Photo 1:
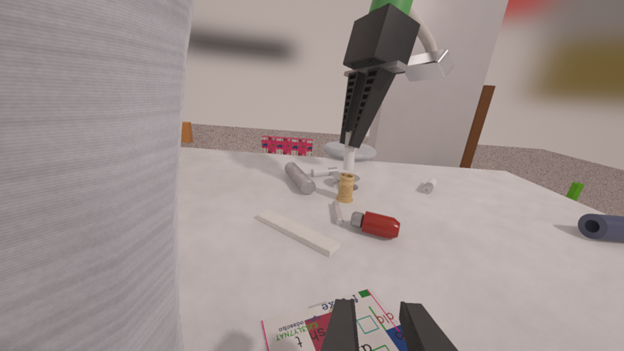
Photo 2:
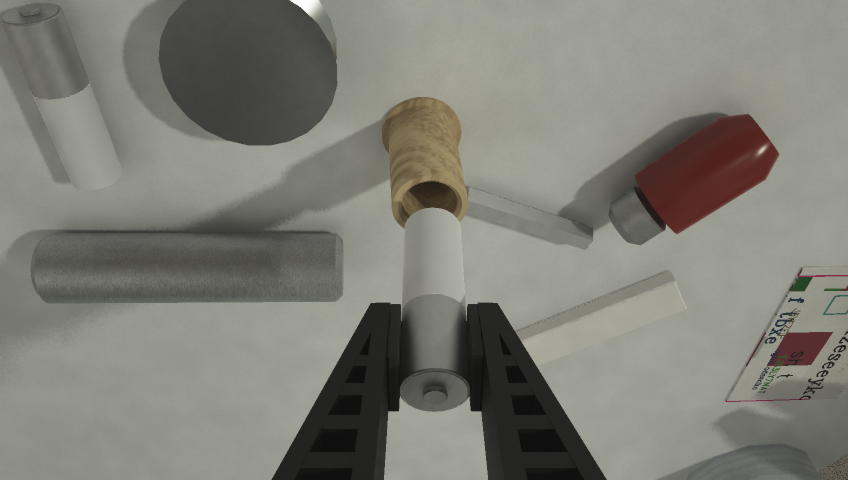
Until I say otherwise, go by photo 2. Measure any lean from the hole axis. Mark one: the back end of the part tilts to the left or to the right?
left
